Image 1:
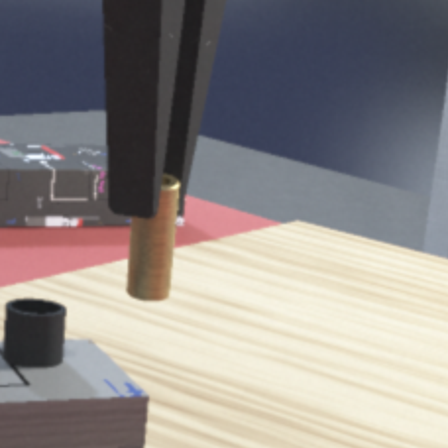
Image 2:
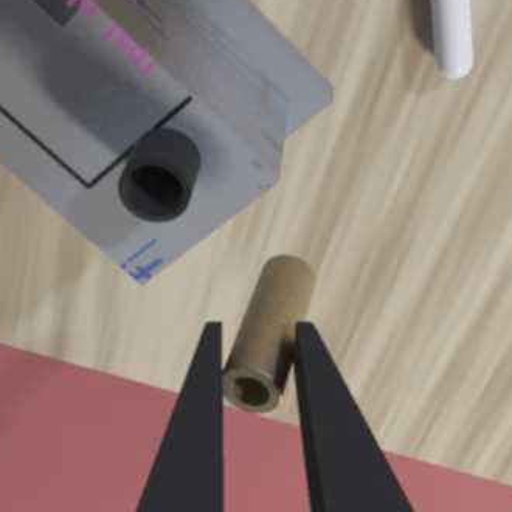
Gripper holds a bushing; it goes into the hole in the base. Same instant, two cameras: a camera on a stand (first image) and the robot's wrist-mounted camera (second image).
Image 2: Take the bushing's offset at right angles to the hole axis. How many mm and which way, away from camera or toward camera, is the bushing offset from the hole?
11.4 mm away from the camera.

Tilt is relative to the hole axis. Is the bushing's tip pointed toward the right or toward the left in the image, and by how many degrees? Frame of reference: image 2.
Toward the right, 8°

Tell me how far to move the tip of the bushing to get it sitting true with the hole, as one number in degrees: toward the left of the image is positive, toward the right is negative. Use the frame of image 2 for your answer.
8°

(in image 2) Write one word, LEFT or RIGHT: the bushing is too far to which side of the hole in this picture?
RIGHT

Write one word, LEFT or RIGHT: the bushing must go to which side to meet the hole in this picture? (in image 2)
LEFT

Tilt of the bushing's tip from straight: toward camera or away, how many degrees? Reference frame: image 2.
Toward, 5°
